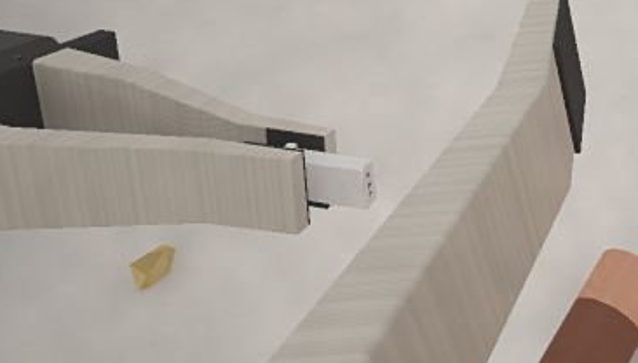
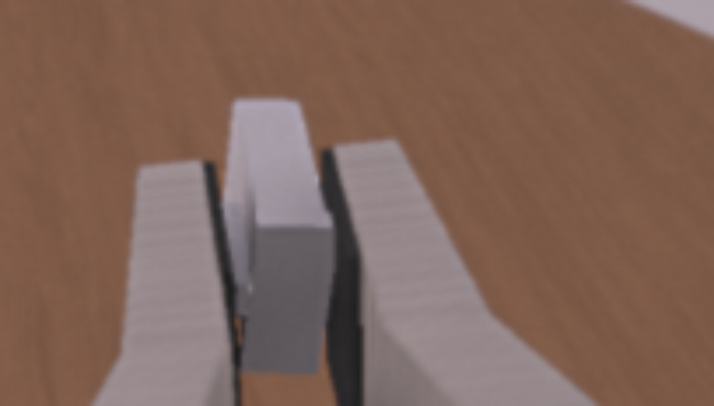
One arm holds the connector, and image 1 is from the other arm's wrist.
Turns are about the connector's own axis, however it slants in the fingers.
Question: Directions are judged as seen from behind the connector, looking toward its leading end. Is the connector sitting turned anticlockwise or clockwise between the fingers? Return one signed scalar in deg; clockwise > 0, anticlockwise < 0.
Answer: 8.6

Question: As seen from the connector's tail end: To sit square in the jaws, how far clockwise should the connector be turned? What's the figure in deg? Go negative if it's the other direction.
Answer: -8.6
